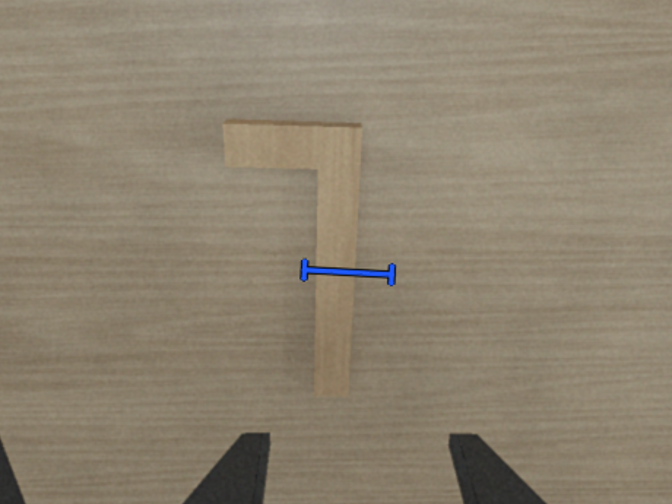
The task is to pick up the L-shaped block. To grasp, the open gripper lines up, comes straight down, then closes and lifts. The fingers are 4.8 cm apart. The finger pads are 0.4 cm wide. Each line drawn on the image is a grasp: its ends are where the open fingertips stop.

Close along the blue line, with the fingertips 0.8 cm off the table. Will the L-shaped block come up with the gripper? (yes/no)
yes
